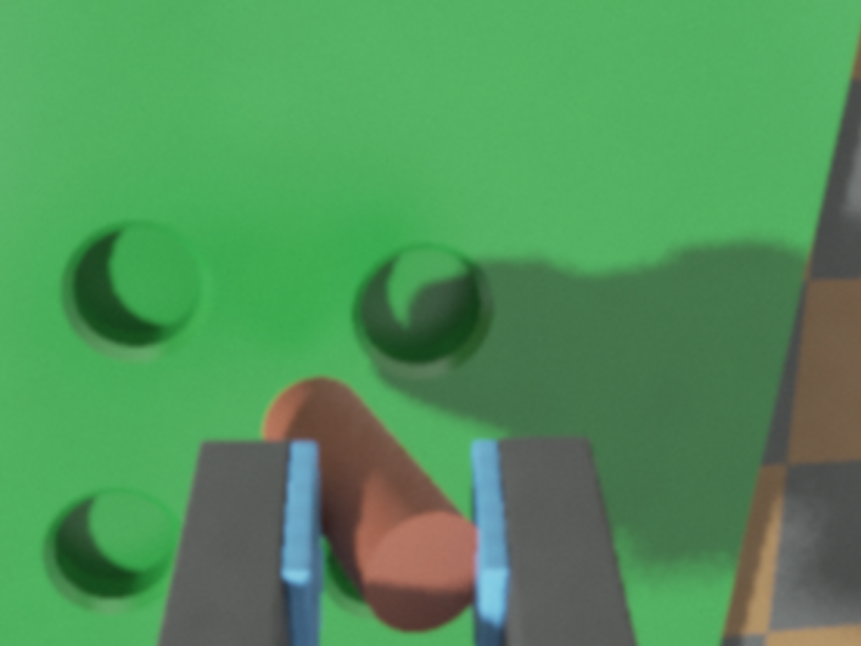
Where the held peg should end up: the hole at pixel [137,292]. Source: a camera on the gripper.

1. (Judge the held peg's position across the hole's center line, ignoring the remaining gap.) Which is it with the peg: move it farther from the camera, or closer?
Move it closer to the camera, 12.4 mm.
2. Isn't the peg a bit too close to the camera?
No
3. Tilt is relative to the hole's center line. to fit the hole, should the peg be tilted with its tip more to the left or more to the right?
right
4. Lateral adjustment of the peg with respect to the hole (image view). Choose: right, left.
Left
